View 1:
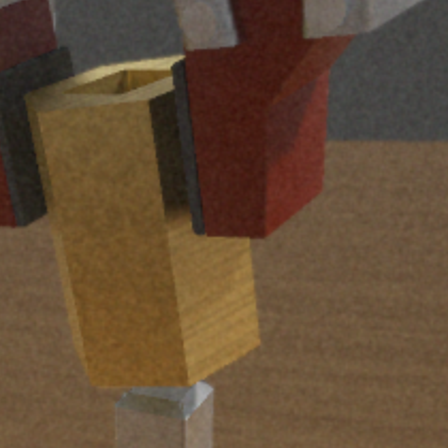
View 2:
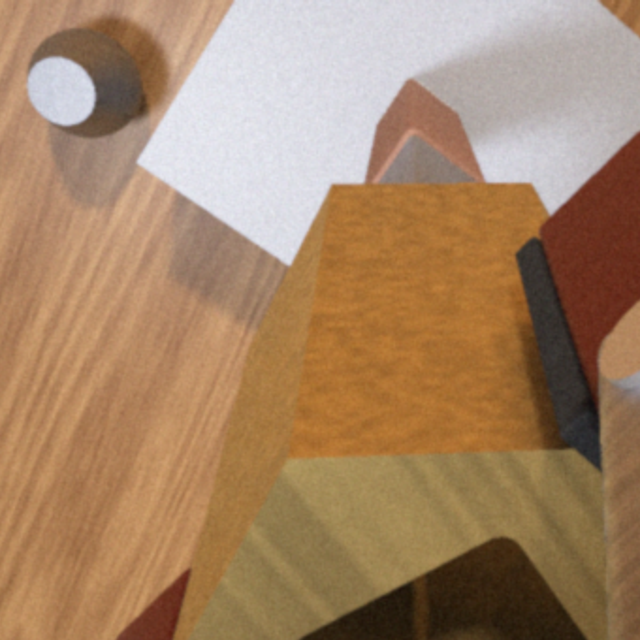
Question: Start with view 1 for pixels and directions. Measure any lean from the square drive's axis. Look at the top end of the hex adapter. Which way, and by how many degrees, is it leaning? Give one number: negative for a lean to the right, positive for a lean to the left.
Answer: +7.8°
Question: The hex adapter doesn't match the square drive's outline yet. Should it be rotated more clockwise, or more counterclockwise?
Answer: It should be rotated more counterclockwise.
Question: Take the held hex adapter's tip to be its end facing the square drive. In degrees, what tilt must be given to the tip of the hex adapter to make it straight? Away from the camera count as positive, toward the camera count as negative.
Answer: -2.0°
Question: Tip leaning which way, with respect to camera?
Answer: Away from the camera.
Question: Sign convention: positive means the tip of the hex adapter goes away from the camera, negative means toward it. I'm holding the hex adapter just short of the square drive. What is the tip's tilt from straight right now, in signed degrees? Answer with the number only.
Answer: 2.0
